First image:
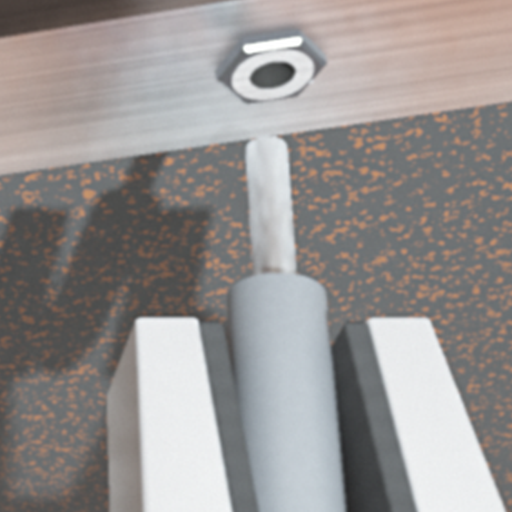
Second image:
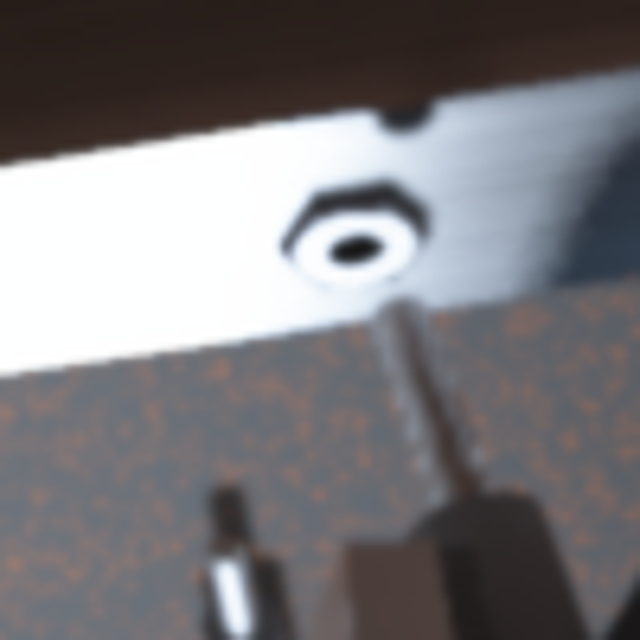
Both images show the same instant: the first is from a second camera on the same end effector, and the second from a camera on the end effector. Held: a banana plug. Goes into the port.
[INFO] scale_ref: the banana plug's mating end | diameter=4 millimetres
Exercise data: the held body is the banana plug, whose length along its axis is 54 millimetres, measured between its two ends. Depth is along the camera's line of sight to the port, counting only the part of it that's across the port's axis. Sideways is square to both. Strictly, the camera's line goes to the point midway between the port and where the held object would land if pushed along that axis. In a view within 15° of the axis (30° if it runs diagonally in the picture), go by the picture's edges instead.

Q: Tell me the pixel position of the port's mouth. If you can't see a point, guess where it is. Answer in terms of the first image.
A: (272, 75)

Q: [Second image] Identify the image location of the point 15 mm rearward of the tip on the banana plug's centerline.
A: (459, 488)

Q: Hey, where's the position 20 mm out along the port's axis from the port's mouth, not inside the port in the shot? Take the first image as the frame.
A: (312, 237)

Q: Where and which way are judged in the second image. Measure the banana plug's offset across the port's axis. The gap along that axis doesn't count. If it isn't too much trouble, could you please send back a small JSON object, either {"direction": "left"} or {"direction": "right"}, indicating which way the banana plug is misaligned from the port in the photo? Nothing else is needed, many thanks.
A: {"direction": "right"}

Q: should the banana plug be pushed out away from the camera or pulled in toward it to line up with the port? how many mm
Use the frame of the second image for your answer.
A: pushed out away from the camera, 2 mm

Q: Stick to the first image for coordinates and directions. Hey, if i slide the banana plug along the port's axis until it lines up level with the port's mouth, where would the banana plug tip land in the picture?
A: (253, 90)

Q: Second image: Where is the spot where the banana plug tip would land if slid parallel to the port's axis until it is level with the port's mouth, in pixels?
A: (380, 227)

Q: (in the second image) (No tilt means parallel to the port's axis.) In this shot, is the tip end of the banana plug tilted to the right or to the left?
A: It's tilted to the left.

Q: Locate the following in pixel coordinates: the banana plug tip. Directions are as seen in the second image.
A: (395, 306)

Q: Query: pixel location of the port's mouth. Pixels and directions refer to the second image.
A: (355, 250)

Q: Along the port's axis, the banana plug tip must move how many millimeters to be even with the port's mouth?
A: 7 mm

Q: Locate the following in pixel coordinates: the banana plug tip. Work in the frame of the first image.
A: (266, 143)

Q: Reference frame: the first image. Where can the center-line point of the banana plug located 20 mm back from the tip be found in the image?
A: (277, 315)

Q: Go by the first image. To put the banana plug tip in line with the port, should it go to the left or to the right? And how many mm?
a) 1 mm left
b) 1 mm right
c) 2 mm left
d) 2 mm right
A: d

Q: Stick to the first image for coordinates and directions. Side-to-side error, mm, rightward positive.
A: -2 mm
